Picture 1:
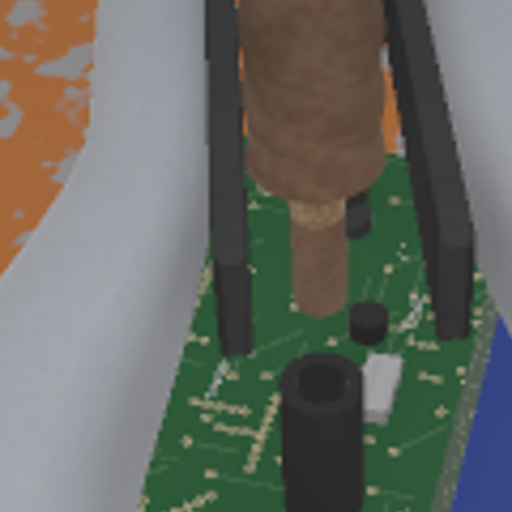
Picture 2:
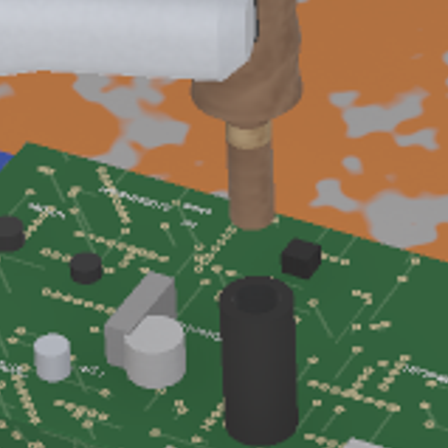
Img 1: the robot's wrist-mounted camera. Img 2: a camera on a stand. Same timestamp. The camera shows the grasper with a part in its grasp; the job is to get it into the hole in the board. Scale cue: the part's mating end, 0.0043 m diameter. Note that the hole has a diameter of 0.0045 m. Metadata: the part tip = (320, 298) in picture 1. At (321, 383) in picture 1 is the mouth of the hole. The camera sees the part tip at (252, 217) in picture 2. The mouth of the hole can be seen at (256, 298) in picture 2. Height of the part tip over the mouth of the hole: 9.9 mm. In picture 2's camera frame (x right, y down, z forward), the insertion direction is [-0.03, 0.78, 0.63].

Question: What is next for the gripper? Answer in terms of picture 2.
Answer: It's lined up and straight, so push it straight in.

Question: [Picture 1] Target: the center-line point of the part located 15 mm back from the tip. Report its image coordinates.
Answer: (315, 152)

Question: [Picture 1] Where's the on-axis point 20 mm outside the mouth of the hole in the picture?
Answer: (317, 202)

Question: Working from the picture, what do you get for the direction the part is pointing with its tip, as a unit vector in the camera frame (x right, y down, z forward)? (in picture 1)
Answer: [0.09, 0.83, 0.55]

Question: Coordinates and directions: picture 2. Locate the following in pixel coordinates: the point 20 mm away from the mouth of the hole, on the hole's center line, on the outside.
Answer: (249, 130)

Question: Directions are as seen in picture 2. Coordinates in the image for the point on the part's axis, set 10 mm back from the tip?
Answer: (248, 131)

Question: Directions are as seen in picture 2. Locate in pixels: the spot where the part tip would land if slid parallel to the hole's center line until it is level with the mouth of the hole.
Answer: (256, 299)

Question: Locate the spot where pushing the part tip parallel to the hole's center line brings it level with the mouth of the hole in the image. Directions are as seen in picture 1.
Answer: (322, 383)
